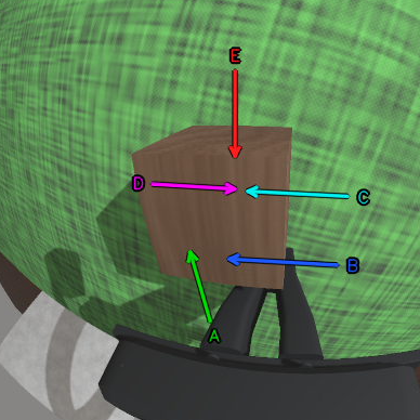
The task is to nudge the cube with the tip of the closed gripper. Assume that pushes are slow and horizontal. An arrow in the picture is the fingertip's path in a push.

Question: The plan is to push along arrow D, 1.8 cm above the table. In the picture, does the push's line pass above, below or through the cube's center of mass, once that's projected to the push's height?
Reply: Through it

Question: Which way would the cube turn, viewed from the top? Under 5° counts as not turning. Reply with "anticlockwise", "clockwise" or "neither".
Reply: neither
